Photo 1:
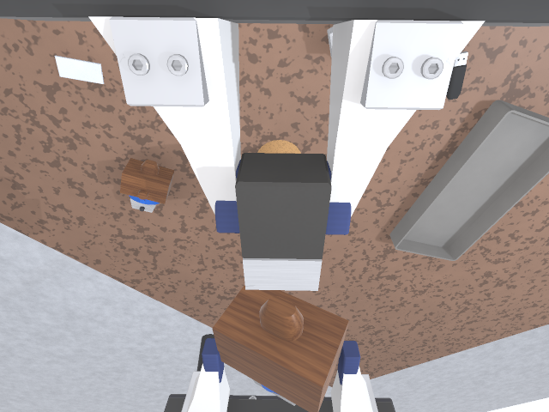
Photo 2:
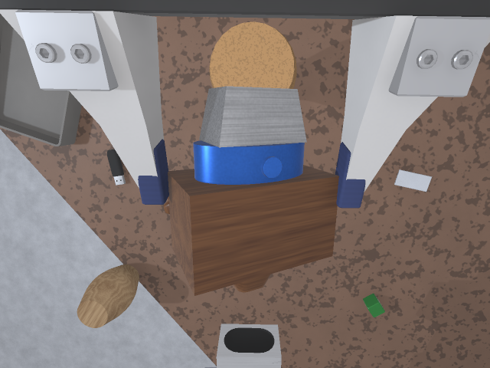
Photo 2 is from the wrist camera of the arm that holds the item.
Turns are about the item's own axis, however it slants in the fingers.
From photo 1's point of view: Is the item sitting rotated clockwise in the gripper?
Yes
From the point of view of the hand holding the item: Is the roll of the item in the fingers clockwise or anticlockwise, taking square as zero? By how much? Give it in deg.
27° anticlockwise
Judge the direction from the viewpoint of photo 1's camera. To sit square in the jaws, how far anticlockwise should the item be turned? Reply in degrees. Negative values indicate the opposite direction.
27
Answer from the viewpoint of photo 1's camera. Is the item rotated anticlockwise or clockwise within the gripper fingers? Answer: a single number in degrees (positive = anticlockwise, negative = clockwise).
-27
